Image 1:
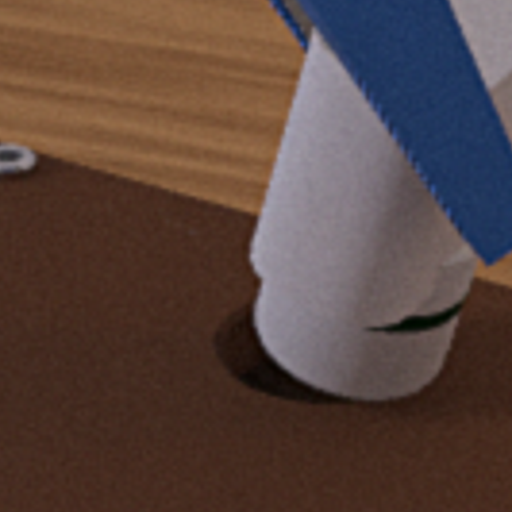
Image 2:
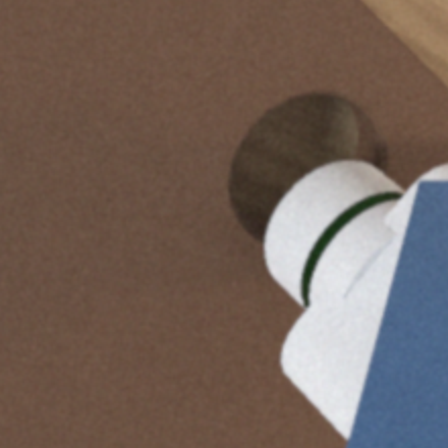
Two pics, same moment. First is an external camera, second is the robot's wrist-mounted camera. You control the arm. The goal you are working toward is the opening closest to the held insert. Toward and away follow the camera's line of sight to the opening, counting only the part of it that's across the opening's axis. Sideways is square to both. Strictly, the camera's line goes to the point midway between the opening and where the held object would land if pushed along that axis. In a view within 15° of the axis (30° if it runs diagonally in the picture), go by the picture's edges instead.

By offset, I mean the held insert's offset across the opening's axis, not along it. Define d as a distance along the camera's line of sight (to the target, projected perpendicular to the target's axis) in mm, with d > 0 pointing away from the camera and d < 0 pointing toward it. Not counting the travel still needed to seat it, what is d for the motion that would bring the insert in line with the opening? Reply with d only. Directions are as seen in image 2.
-4.4

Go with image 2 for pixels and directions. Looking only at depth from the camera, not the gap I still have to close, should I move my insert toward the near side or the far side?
Toward the near side.

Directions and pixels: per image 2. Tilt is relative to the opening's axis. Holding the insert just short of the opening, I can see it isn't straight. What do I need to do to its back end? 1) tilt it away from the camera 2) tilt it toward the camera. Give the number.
2

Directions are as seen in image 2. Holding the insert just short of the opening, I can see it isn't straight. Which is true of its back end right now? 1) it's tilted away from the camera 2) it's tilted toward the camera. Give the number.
1

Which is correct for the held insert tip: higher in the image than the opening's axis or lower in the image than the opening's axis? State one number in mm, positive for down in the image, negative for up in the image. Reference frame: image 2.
3.2
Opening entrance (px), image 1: (325, 344)
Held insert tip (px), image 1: (348, 340)
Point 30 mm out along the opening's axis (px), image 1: (333, 65)
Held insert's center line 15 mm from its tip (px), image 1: (388, 214)
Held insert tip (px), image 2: (325, 222)
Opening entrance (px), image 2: (310, 172)
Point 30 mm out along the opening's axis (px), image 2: (425, 281)
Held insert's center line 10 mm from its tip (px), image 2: (372, 265)
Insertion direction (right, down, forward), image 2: [-0.49, -0.38, 0.78]
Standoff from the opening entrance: 3.6 mm
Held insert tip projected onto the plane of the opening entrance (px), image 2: (313, 210)
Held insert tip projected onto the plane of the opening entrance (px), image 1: (346, 372)

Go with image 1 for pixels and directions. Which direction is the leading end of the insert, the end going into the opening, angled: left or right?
left

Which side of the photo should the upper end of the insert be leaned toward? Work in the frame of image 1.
The left.
